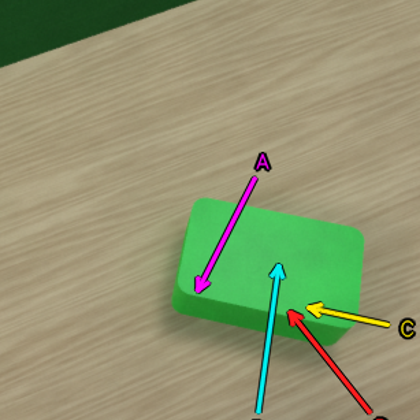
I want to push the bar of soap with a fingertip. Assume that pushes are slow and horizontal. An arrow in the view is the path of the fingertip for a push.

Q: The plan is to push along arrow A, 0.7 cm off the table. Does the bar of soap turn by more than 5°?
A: Yes.
